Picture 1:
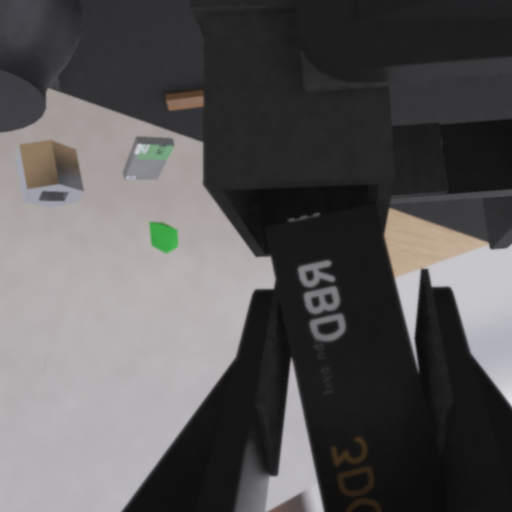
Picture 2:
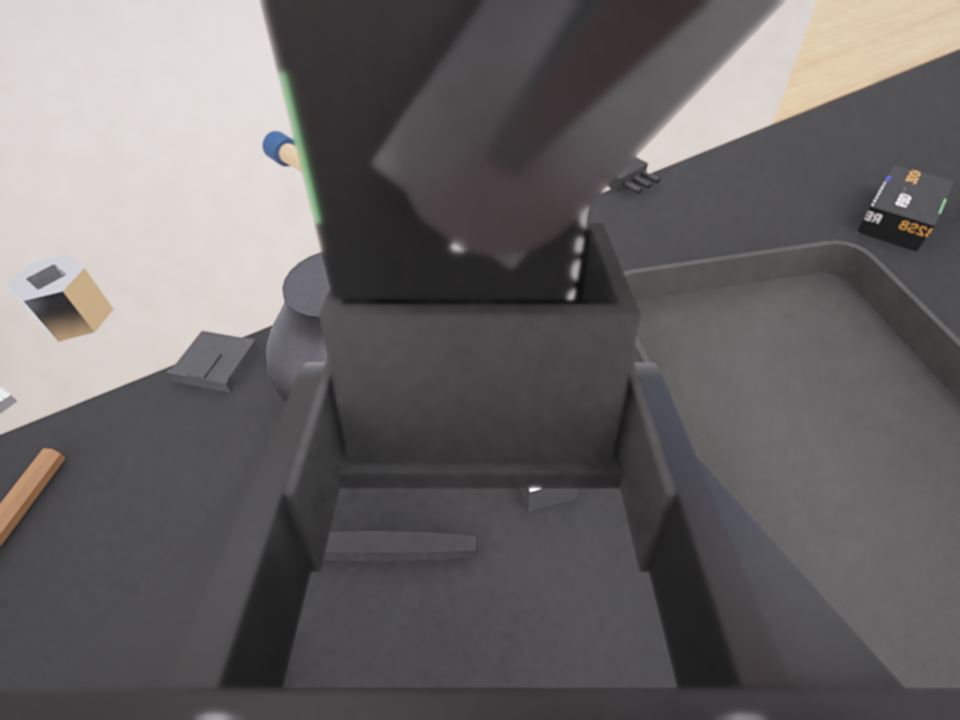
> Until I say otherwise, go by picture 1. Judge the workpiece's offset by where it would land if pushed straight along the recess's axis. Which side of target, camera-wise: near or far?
Far.
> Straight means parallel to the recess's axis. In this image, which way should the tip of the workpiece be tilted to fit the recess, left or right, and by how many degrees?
Right, 10.2 degrees
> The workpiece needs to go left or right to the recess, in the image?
Left
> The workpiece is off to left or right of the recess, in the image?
Right
